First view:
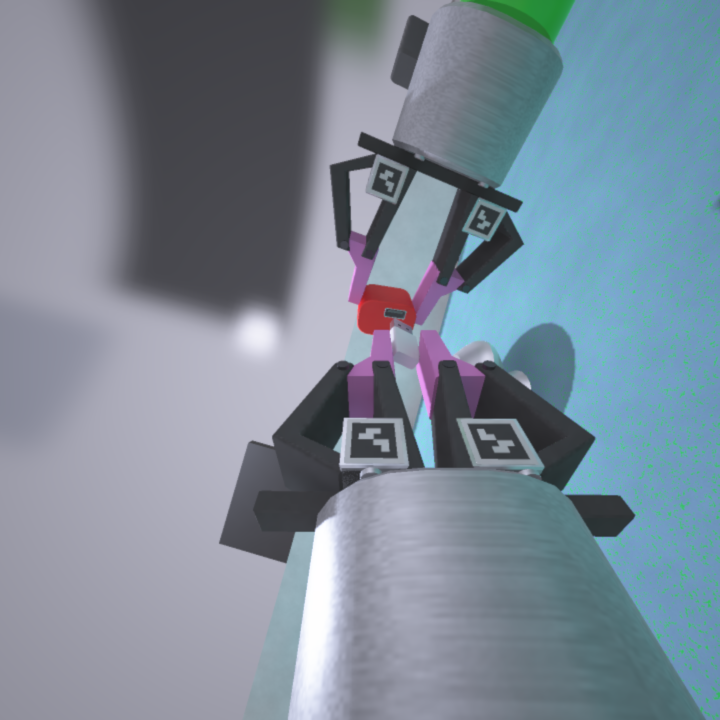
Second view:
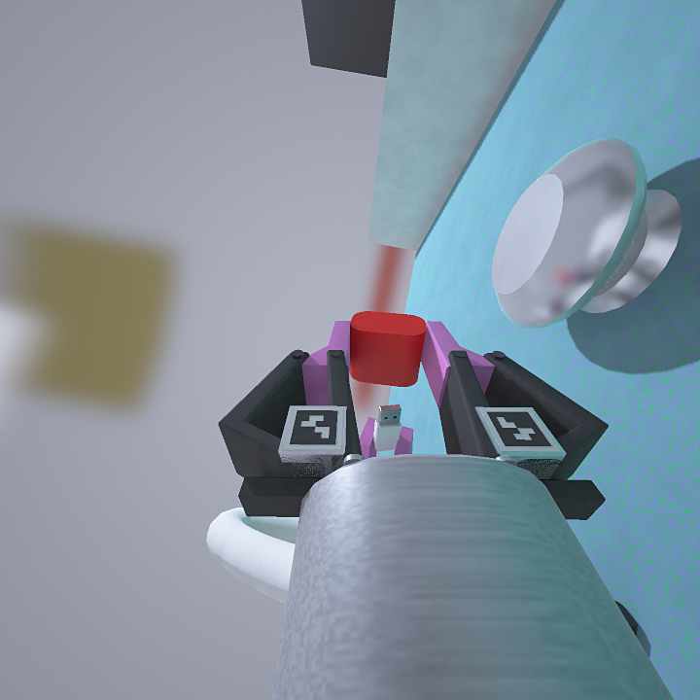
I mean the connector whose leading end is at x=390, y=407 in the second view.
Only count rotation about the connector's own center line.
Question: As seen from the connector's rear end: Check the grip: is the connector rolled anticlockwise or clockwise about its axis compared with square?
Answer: clockwise
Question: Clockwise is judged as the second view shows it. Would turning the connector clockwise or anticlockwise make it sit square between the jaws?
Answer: clockwise
